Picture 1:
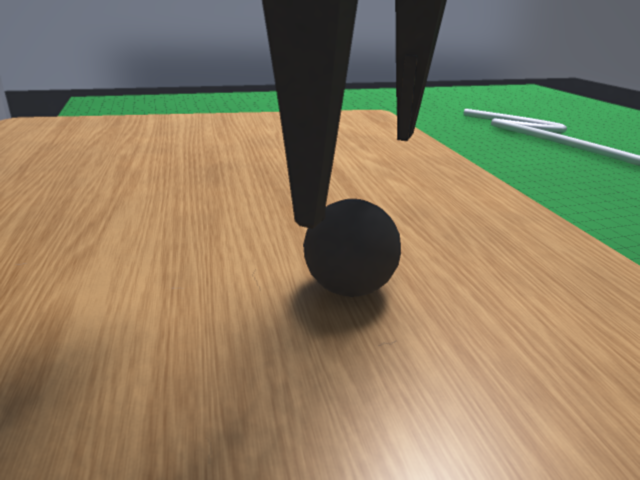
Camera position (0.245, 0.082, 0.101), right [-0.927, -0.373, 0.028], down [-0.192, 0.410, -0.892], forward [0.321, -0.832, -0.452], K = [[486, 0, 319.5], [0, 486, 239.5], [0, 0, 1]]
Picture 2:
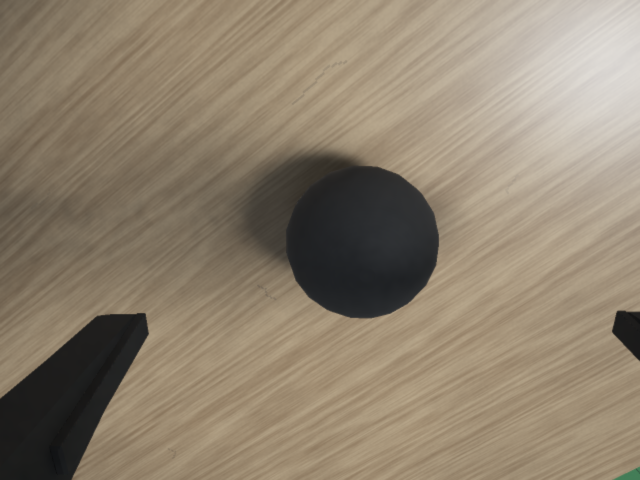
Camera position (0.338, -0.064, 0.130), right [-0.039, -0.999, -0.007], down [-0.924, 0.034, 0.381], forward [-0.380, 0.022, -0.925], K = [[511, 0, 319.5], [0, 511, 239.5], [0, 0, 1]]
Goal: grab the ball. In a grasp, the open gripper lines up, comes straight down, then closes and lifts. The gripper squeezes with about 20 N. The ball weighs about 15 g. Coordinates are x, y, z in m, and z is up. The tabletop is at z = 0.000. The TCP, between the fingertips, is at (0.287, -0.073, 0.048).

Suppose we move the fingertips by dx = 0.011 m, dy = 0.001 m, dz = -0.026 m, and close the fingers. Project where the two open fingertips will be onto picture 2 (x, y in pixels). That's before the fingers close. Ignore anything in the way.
(170, 221) and (554, 219)

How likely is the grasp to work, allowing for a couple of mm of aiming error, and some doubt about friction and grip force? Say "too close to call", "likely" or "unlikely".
too close to call

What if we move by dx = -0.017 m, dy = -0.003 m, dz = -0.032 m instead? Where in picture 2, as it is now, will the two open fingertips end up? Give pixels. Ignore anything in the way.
(208, 313) and (545, 312)

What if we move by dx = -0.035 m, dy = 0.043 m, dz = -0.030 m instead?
(47, 382) and (370, 381)

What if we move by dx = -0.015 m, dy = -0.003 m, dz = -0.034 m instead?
(211, 303) and (547, 301)

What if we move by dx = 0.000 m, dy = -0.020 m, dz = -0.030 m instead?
(269, 254) and (631, 252)

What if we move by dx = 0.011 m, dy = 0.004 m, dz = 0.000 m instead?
(115, 272) and (602, 269)

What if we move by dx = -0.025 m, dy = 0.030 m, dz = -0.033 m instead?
(89, 342) and (416, 341)
